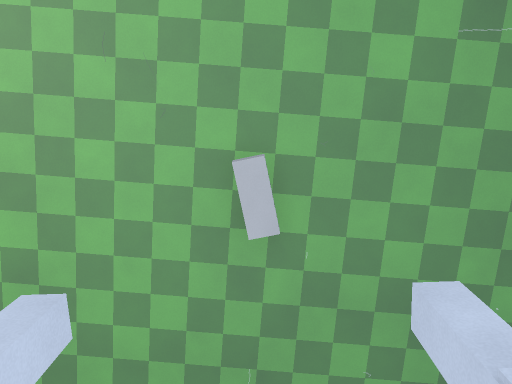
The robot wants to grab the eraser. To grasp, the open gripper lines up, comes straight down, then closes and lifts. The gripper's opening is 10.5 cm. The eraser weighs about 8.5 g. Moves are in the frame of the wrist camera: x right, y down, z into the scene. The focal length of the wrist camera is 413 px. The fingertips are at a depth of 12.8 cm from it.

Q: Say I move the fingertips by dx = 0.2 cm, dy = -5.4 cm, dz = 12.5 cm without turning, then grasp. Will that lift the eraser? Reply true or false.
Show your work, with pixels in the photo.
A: Open fingertips: [165, 165] and [336, 158]
Their height above the table: 0.5 cm
Way in: clear.
The fingers overlap it by 0.6 cm from their tips.
Width at the pads: 2.1 cm
Once gripped, the pads press on it about 5° from head-on.
Weight: about 8.5 g
Center of mass: [256, 196], 2.1 cm horizontally from the middle of where it's gripped
The pads can hold that.
Answer: true

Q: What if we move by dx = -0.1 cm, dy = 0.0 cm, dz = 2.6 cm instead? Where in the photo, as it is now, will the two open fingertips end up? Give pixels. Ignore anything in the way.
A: [99, 293] and [379, 284]

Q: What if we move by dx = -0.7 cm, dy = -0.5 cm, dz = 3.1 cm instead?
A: [88, 279] and [361, 270]

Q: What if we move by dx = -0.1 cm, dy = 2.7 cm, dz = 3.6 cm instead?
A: [109, 354] and [374, 347]

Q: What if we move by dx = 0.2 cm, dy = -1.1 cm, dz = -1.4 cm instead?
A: [55, 290] and [434, 278]
